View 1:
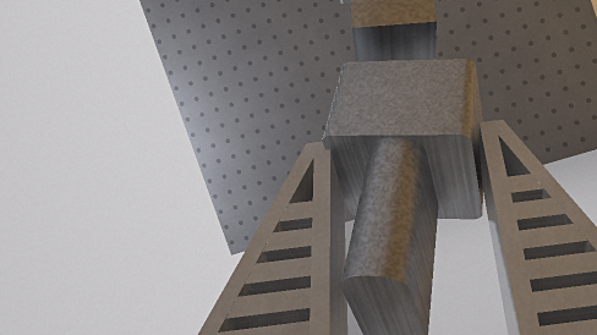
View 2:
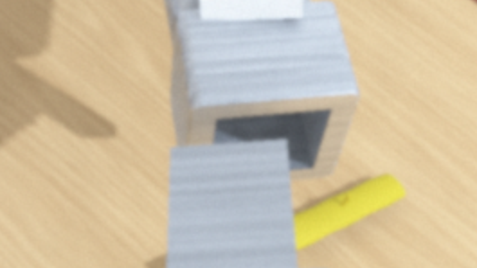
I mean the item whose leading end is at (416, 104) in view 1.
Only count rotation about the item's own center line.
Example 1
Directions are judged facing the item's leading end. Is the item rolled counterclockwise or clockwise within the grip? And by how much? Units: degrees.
Clockwise, 4°
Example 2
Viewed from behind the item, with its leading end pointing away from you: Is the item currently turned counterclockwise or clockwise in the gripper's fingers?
Counterclockwise
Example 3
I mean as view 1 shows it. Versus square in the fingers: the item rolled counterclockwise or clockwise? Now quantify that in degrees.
Counterclockwise, 4°
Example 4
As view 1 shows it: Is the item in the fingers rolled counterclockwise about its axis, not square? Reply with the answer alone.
Yes
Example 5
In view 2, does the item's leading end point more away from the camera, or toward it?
Toward
